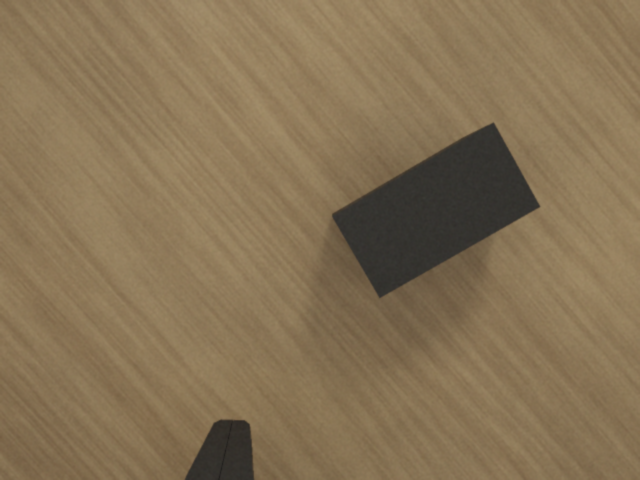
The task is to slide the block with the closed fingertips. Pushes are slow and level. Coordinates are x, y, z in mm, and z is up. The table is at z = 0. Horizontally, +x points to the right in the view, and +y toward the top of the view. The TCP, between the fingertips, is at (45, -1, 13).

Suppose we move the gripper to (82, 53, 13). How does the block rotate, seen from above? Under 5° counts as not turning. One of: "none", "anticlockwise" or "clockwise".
clockwise
